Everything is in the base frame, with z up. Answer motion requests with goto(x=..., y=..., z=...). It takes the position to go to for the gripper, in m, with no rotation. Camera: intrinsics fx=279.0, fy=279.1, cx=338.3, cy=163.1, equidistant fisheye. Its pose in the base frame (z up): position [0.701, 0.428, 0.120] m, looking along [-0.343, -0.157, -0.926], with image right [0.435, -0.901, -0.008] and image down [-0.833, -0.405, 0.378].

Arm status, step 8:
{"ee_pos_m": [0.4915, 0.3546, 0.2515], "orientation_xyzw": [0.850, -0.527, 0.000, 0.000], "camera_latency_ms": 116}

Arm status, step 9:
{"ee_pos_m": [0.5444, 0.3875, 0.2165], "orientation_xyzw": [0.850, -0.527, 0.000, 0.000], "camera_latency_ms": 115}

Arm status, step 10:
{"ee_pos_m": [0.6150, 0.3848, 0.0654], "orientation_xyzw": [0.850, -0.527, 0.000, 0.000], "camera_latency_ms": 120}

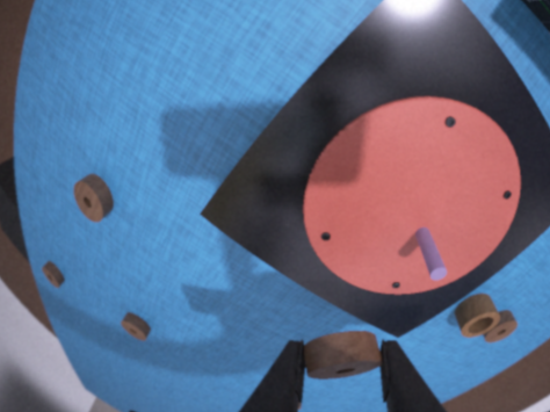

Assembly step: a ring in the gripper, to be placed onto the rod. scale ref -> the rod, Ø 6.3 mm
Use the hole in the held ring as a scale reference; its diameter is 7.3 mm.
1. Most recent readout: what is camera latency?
120 ms
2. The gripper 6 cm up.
goto(x=0.6150, y=0.3848, z=0.1254)
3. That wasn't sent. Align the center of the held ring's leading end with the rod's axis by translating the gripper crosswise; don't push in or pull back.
goto(x=0.6539, y=0.3654, z=0.0654)
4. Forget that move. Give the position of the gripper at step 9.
[0.5444, 0.3875, 0.2165]
